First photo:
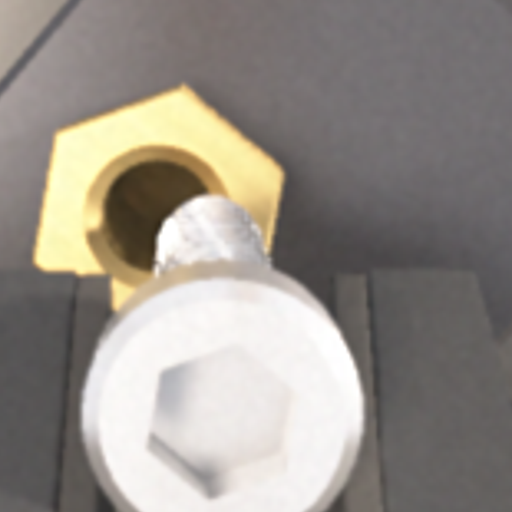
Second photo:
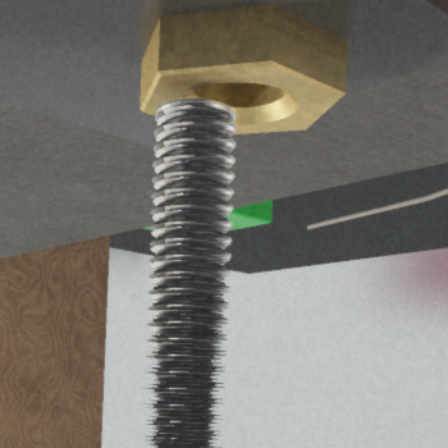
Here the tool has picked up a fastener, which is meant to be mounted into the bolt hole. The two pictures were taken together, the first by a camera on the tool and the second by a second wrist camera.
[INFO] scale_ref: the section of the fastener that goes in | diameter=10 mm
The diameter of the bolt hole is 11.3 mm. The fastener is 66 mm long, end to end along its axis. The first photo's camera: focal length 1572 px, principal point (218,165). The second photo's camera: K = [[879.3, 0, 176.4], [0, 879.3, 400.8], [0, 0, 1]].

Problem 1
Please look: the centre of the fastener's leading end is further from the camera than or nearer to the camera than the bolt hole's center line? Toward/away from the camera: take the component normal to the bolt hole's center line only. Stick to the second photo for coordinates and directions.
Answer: nearer

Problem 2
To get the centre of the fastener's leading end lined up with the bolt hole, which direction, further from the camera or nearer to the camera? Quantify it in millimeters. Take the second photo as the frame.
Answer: further, 3 mm

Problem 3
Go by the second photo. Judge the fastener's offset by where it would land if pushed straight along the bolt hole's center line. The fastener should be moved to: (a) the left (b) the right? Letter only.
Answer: b
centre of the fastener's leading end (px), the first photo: (211,245)
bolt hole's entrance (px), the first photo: (157,218)
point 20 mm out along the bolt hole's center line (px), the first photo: (151,249)
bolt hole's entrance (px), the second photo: (238,104)
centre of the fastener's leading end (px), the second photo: (196,110)
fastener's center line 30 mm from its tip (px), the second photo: (186,360)
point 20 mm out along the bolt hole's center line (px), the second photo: (232,267)
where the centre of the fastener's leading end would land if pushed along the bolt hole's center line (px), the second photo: (196,95)
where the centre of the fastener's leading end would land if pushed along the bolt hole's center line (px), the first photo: (211,243)
